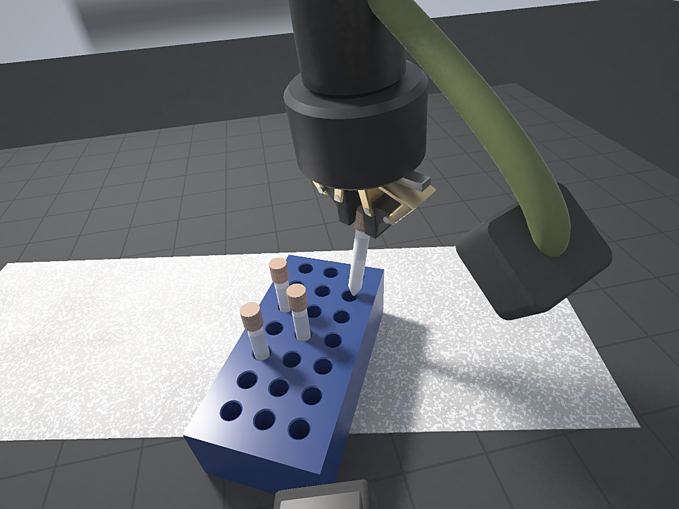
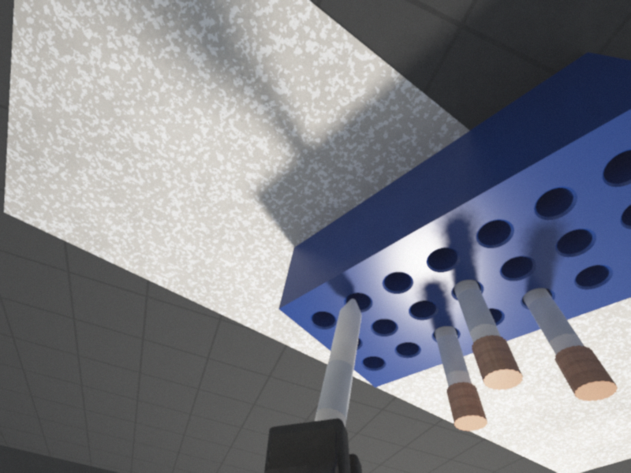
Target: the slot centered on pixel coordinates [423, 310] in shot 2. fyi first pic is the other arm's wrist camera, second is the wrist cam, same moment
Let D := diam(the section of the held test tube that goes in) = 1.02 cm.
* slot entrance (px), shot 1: [313, 310]
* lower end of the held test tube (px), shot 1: [353, 294]
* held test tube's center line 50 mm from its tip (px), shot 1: [361, 243]
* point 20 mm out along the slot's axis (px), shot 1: [310, 292]
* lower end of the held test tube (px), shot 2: [353, 300]
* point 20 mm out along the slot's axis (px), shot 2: [431, 345]
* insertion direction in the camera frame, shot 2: [0.09, -0.58, 0.81]
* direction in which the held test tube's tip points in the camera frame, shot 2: [0.21, -0.53, 0.82]
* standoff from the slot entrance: 0.3 mm
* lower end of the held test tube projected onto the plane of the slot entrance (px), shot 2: [353, 300]
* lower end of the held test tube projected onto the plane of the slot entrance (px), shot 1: [353, 294]
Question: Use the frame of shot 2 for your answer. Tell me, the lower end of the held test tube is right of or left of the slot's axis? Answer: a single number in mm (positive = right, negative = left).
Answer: -32.7
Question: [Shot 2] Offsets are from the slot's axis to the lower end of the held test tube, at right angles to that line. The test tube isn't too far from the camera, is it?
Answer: No, it isn't.
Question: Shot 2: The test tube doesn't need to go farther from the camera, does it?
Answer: Yes, it does.
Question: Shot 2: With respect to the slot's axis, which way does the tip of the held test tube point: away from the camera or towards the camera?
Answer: away
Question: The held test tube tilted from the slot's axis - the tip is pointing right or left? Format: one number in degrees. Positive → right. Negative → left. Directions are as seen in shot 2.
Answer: +7
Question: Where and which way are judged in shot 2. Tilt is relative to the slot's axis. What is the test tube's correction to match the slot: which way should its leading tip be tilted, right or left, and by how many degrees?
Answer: Left, 7 degrees
